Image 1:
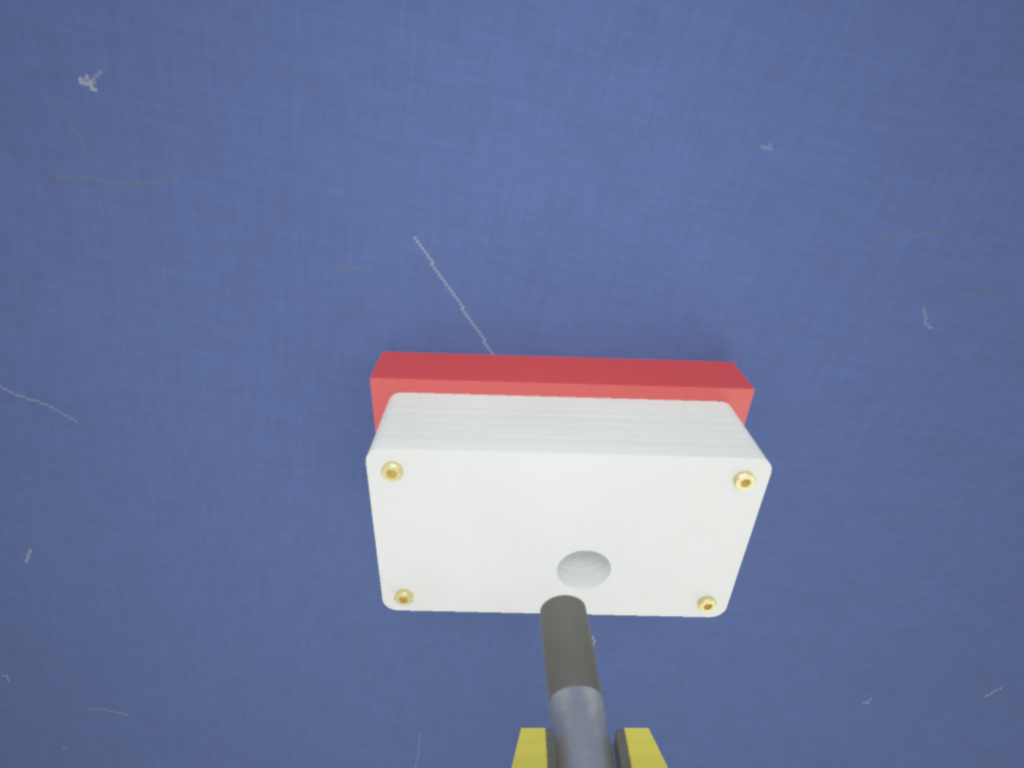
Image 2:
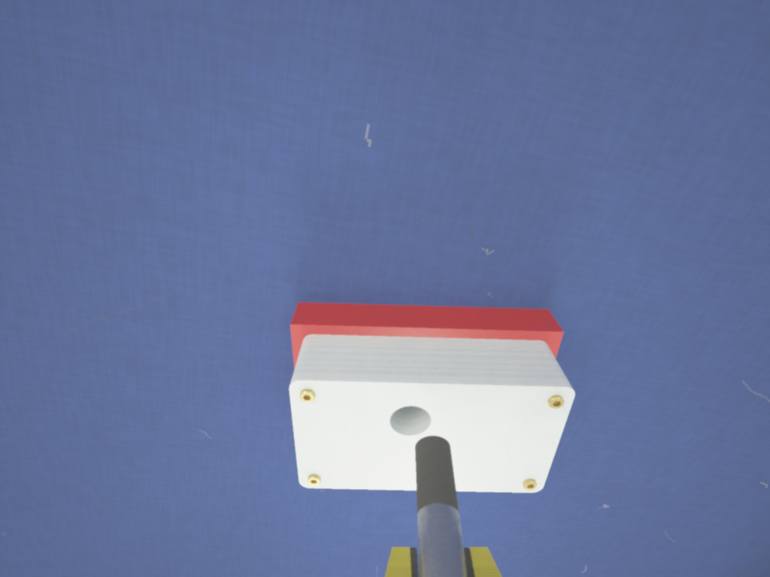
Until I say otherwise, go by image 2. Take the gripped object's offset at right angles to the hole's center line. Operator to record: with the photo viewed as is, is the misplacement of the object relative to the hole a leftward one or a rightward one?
Rightward

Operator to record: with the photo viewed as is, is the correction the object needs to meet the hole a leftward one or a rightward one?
Leftward

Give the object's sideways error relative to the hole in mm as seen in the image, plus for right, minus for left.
+6.0 mm

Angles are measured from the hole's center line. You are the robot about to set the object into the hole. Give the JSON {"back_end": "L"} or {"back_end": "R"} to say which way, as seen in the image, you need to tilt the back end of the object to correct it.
{"back_end": "R"}
